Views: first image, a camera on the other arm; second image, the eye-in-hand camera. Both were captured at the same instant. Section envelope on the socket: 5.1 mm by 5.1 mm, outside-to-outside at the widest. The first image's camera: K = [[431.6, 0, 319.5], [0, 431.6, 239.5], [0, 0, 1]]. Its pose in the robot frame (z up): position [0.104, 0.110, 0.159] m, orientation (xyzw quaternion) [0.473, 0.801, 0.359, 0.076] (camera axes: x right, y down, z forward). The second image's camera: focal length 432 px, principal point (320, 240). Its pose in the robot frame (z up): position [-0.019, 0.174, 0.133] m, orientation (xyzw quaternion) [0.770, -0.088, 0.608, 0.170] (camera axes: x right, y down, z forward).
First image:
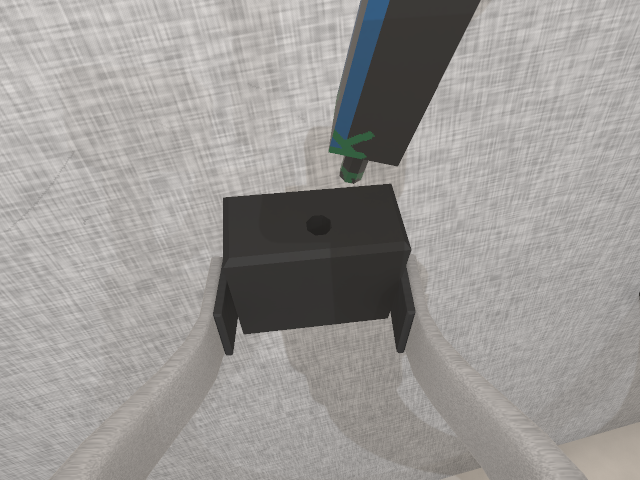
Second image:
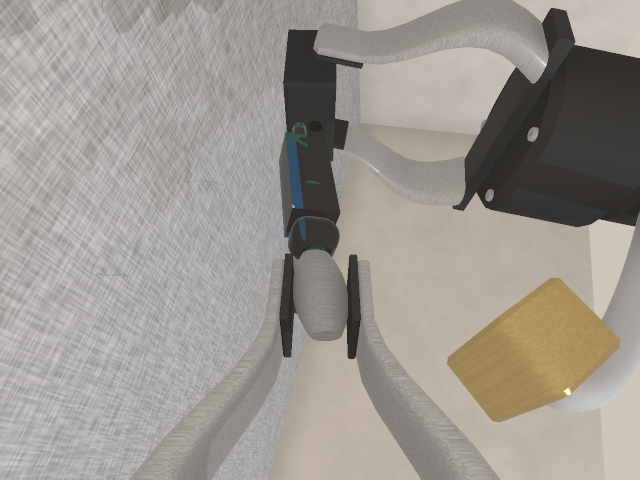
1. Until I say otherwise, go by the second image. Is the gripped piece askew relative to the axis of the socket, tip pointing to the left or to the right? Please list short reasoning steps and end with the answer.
Tip at (299, 127)
50 mm back along its center line: (312, 232)
If it were straight, that would be at (291, 246)
The difference has a component of 20.2 px to the right
At about 3.53 px/mm, that's 20.2 / 3.53 = 5.7 mm
Its rear end leans asin(5.7 / 50) = 7° that way, so its tip points to the left
=> Left
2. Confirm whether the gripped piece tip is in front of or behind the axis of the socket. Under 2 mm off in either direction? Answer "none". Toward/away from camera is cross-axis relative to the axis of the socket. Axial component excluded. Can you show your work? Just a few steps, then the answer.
The second image: tip at (299, 127), socket at (315, 126)
The first image: tip at (350, 174), socket at (318, 225)
Let g be the gap along the axis, d the offset away from the second image's camera, and s the offset to the right in the second image
s ≈ -5.8 mm
In the second image it looks 0.6 mm out along the axis: 0.66 g + 0.75 d + 0.02 s = 0.6
In the first image it looks 6.0 mm across the axis (right is positive): -1.0 d + 0.1 s = 6.0
Solving: g = 8.6 mm, d = -6.6 mm
=> In front
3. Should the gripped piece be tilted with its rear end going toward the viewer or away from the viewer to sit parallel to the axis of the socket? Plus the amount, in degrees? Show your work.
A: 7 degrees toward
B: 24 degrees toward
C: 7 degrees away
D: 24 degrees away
Tip at (299, 127)
50 mm back along its center line: (312, 232)
If it were straight, that would be at (291, 246)
The difference has a component of 12.7 px toward the viewer
At about 1.97 px/mm, that's 12.7 / 1.97 = 6.4 mm
Its rear end leans asin(6.4 / 50) = 7° that way, so its tip points away from the viewer
=> C
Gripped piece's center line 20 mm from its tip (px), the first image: (377, 98)
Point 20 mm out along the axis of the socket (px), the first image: (321, 153)
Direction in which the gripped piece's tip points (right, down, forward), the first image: [-0.16, 0.48, 0.86]
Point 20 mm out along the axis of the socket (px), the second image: (313, 165)
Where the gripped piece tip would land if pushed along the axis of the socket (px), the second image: (300, 111)
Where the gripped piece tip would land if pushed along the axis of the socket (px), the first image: (347, 202)
